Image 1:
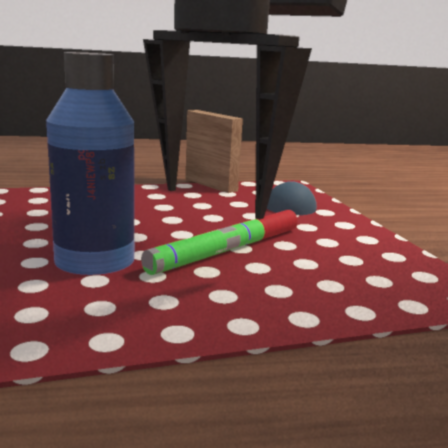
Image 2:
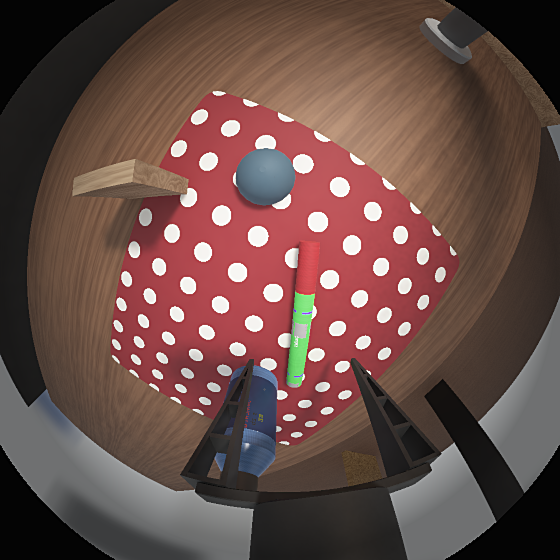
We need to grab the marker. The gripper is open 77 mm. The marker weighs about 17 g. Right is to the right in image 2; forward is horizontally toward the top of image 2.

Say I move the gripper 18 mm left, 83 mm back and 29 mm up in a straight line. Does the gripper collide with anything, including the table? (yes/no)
yes
